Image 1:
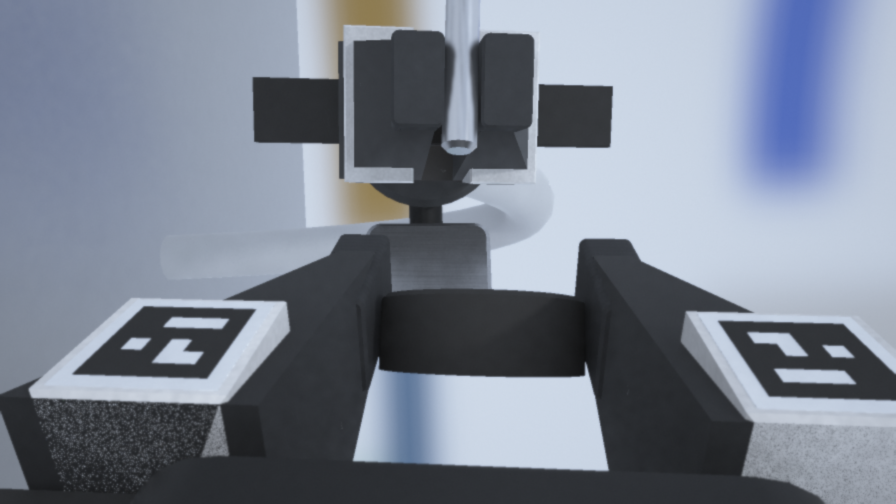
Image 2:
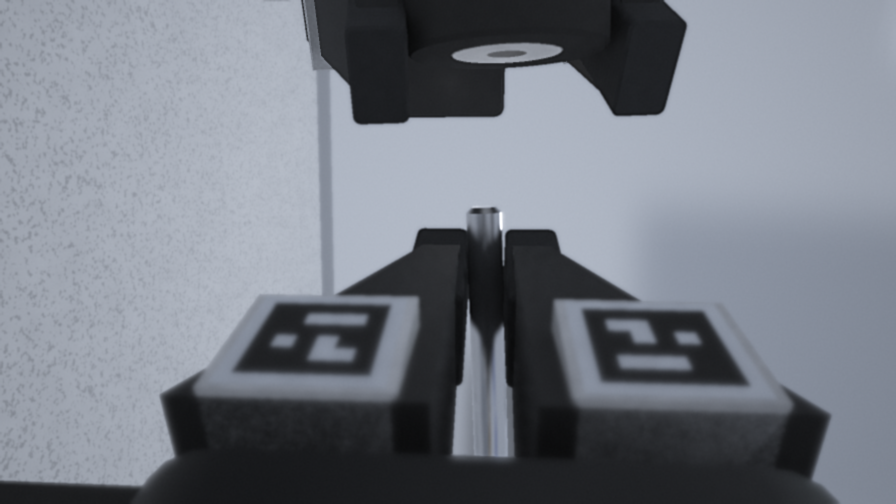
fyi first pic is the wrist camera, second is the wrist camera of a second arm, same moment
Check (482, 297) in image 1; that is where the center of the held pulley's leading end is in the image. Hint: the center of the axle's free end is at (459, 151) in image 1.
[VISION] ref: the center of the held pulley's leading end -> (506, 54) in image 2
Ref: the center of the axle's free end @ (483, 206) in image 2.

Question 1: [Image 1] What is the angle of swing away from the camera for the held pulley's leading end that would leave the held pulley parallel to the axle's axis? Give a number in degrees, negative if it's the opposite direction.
0
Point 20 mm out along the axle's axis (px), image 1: (456, 263)
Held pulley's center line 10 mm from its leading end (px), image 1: (481, 357)
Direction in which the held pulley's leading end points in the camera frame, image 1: [0.03, -0.99, 0.17]
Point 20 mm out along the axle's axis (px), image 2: (480, 90)
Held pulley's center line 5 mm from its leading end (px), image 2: (505, 23)
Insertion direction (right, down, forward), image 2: [0.04, 0.99, 0.13]
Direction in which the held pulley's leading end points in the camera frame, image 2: [0.04, 0.99, 0.13]
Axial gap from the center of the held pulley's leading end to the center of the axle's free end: 25.8 mm
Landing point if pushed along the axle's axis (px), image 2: (510, 205)
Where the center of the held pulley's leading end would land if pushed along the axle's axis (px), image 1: (485, 152)
